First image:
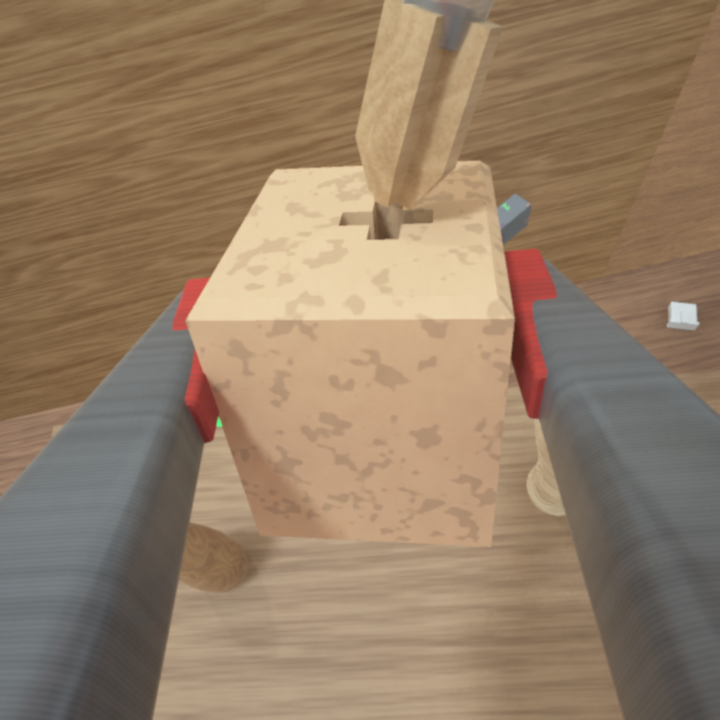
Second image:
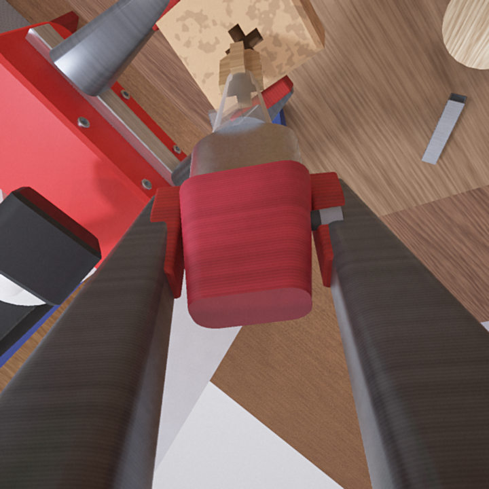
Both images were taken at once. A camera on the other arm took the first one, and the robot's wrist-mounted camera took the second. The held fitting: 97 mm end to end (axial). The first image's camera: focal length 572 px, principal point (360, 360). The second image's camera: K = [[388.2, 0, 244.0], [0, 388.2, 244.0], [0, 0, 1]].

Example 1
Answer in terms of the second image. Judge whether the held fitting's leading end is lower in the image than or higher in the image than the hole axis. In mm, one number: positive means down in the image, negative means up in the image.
2

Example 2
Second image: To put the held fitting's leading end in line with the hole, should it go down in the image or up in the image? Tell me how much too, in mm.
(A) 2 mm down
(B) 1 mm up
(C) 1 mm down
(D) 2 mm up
D

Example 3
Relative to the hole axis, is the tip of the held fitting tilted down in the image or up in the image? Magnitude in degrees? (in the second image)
Up, 14 degrees

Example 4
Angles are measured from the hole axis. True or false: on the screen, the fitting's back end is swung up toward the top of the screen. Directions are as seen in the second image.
False

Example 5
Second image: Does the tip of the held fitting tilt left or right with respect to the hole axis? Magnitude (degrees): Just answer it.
Left, 11 degrees

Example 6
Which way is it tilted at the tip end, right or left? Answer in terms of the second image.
left

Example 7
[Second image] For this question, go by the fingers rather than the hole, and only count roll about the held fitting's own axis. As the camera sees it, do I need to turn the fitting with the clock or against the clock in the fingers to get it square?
with

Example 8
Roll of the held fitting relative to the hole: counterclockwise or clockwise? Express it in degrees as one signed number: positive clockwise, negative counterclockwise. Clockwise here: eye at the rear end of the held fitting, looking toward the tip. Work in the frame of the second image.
25
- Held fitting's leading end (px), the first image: (392, 197)
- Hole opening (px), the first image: (386, 217)
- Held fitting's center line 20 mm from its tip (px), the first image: (437, 32)
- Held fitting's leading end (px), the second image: (240, 53)
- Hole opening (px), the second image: (244, 45)
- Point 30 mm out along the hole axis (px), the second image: (225, 64)
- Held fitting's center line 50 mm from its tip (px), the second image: (243, 144)
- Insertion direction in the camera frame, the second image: [0.17, -0.58, 0.80]
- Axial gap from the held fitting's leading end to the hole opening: 4 mm
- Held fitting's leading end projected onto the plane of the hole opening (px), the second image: (242, 51)
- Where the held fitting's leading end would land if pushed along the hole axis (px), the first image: (393, 222)

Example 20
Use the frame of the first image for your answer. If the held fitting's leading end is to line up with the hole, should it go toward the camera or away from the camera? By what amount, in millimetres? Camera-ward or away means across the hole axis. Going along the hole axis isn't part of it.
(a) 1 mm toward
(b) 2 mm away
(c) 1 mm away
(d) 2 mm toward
b

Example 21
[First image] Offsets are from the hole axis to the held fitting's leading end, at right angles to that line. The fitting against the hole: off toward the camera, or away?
toward the camera

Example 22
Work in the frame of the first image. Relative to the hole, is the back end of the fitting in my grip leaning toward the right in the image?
Yes

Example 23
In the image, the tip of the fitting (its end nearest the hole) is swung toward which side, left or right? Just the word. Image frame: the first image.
left
